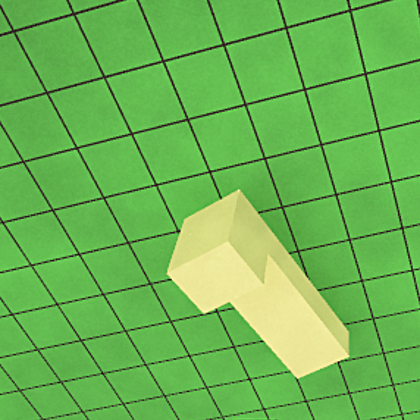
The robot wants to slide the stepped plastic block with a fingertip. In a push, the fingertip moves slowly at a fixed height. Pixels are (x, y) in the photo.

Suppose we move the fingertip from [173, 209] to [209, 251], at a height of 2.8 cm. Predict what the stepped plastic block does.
It slides along with almost no turn.
